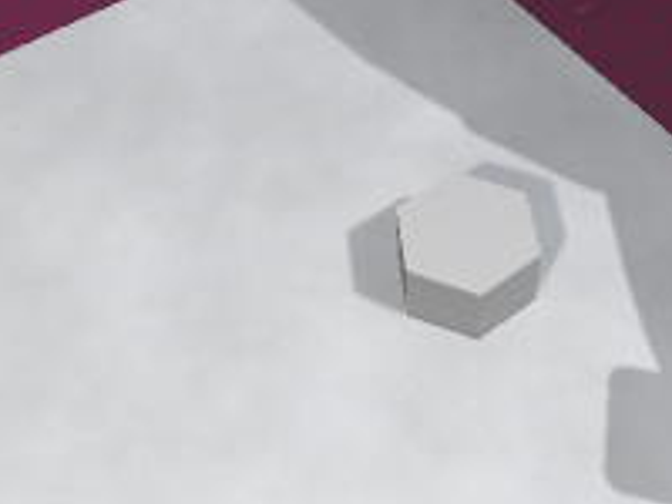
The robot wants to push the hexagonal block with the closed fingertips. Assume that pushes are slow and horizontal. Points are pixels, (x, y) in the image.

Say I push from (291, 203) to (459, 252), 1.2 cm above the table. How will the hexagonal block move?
It slides along with almost no turn.
